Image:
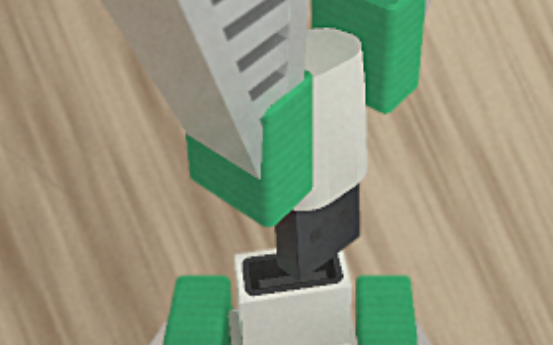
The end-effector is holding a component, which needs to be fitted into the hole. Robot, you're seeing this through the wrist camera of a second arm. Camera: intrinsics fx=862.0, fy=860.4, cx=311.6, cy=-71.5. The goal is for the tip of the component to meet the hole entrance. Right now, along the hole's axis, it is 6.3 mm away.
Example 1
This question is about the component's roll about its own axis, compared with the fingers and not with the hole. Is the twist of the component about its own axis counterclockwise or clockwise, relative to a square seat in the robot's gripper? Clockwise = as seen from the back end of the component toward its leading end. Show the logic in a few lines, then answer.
Across its leading end, its midline runs from [287, 274] to [350, 229]
Square in the fingers, that would run from [291, 277] to [346, 227]
So it's rolled about 7° clockwise
Final answer: Clockwise

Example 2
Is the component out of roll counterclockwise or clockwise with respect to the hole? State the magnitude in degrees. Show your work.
Across its leading end, its midline runs from [287, 274] to [350, 229]
Matched to the hole, that would run from [276, 258] to [362, 244]
So it's rolled about 34° counterclockwise
Final answer: 34 degrees counterclockwise

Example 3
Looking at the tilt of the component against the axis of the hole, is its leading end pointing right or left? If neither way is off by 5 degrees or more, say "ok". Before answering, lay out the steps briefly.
Leading end at [319, 251]
30 mm back along its center line: [310, 59]
If it were straight, that would be at [321, 83]
The difference has a component of 11.1 px left
At about 8.19 px/mm, that's 11.1 / 8.19 = 1.4 mm
Its back end leans asin(1.4 / 30) = 3° that way, so its leading end points right
Final answer: ok

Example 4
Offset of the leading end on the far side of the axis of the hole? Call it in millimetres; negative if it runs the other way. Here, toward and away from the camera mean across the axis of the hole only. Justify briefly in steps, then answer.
Leading end at [319, 251], hole at [292, 270]
Gap along the axis ≈ 6.3 mm
Pushed straight in, it lands at [319, 281]
Its miss has a component of 11.3 px to the near side
Scale that way ≈ 6.03 px/mm
Offset = 11.3 / 6.03 = 1.9 mm
Final answer: -1.9

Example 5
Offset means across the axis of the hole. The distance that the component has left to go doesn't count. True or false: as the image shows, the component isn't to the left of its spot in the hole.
True

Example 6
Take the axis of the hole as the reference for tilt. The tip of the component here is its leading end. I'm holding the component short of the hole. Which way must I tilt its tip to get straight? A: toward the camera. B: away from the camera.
B

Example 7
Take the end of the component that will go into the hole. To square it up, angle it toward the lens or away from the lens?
Away from the lens

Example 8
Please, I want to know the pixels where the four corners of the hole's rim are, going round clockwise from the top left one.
[247, 262], [331, 250], [337, 278], [251, 291]

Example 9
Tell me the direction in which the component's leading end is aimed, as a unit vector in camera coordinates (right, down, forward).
[0.04, 0.93, 0.36]

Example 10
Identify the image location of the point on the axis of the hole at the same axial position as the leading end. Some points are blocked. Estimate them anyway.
[291, 240]
